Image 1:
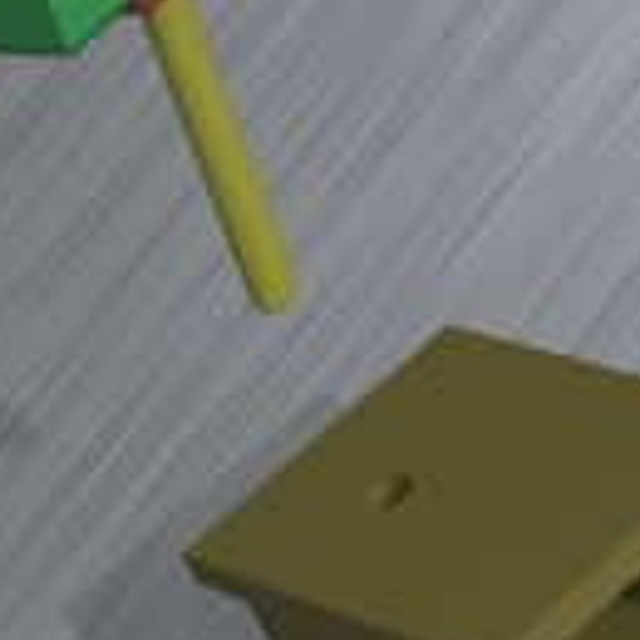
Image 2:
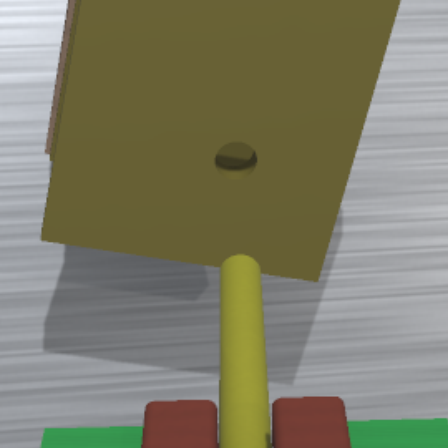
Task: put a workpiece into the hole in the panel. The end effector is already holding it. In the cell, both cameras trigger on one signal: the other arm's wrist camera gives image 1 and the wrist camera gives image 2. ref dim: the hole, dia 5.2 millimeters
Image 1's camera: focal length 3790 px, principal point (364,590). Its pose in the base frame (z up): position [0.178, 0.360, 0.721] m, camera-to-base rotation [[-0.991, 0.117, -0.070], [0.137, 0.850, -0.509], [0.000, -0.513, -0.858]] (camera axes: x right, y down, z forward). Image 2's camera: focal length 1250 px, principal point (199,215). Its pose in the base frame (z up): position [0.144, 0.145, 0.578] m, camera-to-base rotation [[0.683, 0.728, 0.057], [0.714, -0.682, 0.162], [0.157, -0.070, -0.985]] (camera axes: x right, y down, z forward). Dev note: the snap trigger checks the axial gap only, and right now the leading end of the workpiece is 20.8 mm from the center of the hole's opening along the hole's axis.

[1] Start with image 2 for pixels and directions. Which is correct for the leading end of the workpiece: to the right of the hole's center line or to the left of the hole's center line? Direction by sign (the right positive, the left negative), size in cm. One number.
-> -0.2
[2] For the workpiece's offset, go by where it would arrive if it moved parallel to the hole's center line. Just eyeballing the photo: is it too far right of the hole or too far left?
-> It's too far left.
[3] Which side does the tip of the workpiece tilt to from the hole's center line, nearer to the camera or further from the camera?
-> further
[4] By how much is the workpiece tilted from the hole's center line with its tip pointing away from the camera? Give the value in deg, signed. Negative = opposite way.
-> 4.3
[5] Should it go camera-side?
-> Yes.
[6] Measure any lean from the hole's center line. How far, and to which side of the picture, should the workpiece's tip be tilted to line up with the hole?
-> 3.4° to the left
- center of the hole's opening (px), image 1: (386,492)
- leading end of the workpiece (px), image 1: (277,302)
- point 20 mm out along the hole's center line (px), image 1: (298,318)
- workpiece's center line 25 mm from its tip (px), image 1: (184,59)
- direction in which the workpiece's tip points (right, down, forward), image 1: [0.31, 0.79, 0.53]
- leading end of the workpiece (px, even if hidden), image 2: (240,270)
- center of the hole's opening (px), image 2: (236,160)
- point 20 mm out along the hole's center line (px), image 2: (250,242)
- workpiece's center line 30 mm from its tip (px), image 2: (245,431)
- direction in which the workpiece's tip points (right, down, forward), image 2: [0.02, -0.43, 0.91]
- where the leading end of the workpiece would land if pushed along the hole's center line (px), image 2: (226,183)
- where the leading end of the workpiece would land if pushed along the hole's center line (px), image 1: (369,482)
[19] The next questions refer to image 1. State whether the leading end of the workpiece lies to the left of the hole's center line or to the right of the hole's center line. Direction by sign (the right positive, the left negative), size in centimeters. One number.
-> -0.1
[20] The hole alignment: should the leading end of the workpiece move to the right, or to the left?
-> right
